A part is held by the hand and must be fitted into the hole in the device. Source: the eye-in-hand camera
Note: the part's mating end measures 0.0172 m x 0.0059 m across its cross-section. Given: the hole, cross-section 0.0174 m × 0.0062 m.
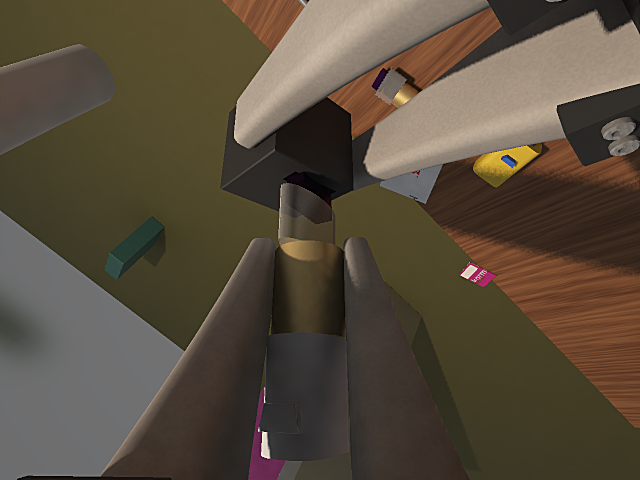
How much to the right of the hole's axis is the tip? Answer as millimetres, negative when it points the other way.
0.1
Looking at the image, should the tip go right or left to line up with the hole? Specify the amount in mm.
left, 0.1 mm
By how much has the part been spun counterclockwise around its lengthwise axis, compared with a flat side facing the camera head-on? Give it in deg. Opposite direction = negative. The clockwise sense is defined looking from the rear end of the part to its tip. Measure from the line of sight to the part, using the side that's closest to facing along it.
32
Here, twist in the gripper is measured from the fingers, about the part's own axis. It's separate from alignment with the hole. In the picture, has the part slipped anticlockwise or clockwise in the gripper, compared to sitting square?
anticlockwise
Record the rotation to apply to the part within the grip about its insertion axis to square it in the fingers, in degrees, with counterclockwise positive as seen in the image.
-28°
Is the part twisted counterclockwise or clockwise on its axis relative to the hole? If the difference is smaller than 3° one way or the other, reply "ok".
clockwise
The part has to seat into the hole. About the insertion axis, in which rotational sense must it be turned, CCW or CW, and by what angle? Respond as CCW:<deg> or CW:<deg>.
CCW:16
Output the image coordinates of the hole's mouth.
(310, 185)
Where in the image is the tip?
(310, 186)
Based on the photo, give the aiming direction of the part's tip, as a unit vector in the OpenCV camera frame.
[0.00, -0.93, 0.38]
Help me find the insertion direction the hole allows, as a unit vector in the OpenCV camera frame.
[0.00, -0.93, 0.38]
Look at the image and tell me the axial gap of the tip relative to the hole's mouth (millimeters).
0.2 mm
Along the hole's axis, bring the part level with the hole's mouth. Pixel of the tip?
(310, 185)
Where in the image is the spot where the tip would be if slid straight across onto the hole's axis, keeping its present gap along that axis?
(310, 185)
